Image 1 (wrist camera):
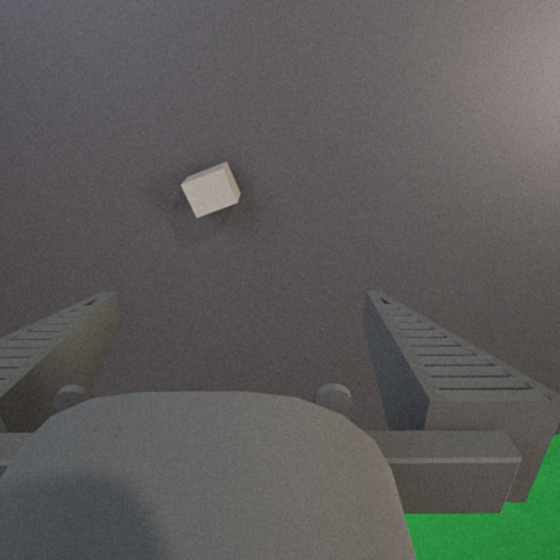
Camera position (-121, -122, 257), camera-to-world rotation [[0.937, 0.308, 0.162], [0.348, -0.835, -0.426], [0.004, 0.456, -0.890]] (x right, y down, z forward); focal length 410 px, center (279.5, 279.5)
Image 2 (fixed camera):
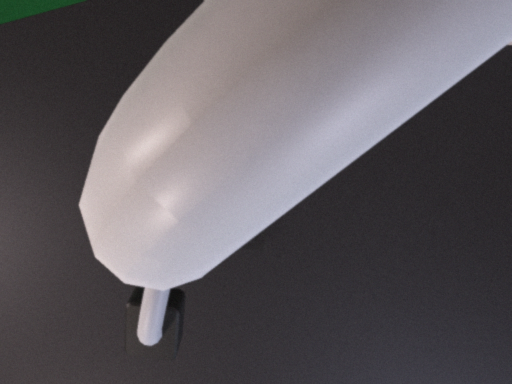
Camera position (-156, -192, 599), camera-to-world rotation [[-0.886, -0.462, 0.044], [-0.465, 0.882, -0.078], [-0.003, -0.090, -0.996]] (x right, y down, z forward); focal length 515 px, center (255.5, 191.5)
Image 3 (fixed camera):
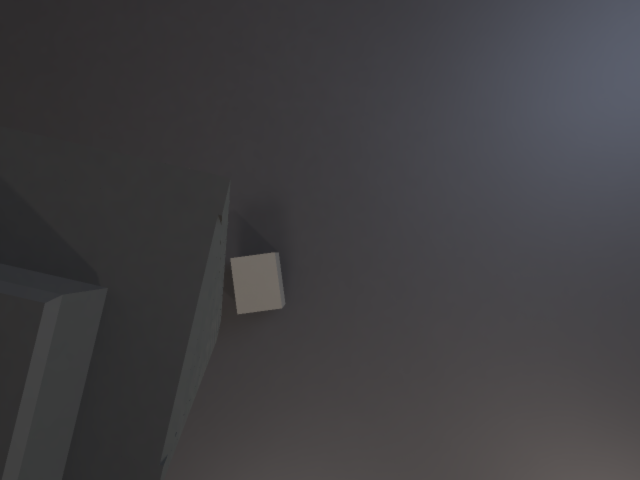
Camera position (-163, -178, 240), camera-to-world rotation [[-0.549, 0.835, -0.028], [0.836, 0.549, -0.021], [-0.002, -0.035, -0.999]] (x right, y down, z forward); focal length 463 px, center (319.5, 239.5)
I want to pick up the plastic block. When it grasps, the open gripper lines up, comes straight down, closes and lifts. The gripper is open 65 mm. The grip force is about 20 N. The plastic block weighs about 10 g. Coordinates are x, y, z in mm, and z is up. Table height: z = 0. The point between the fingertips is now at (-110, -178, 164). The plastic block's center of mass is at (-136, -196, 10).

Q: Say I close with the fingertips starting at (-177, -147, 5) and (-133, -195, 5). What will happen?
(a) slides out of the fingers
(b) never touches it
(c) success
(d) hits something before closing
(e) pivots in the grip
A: d
